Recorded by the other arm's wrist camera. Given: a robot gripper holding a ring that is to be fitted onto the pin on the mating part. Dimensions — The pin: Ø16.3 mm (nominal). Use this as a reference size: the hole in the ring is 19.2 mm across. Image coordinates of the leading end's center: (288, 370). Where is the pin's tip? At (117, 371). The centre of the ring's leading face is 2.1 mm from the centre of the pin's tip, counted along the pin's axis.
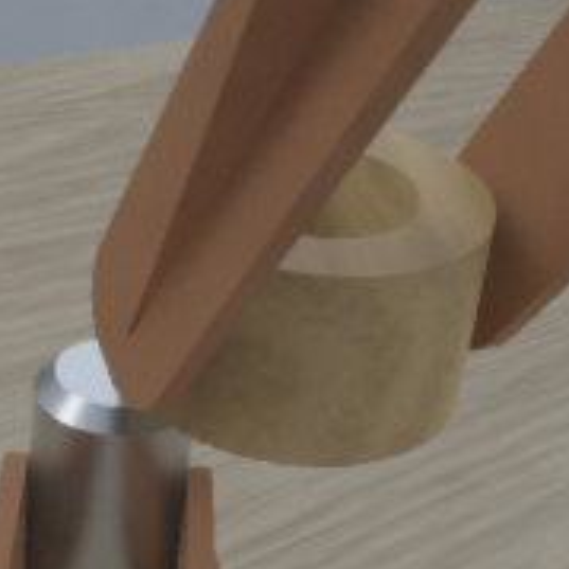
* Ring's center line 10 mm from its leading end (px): (301, 281)
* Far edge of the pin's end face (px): (123, 339)
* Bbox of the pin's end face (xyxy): [55, 339, 179, 406]
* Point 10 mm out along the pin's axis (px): (124, 283)
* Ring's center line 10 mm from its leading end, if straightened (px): (301, 281)
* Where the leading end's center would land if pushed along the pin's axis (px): (285, 389)
